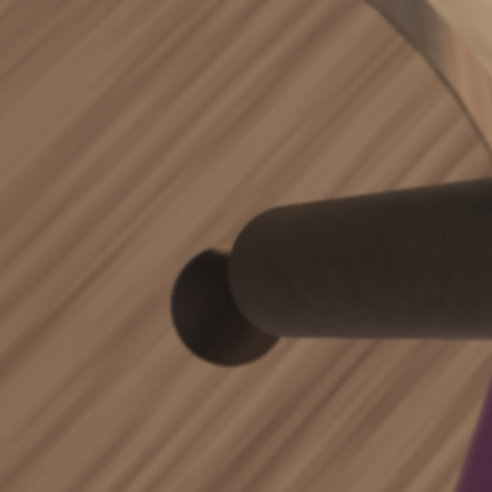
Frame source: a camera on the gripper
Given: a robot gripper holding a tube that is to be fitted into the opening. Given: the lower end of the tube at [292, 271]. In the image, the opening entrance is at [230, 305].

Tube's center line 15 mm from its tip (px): [392, 265]
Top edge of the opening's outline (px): [227, 244]
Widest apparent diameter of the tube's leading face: 133 px
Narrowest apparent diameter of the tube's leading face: 125 px
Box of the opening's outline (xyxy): [170, 244, 288, 366]
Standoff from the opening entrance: 24 mm
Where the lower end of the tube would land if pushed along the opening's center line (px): [168, 279]
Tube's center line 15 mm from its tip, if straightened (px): [392, 265]
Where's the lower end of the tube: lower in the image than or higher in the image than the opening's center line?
Higher
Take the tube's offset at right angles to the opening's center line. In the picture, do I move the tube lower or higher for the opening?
Move it lower in the picture.
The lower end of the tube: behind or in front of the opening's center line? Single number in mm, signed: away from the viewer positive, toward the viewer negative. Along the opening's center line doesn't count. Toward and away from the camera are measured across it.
-5
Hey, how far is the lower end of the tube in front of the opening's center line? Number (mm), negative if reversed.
+5
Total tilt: 0.1°
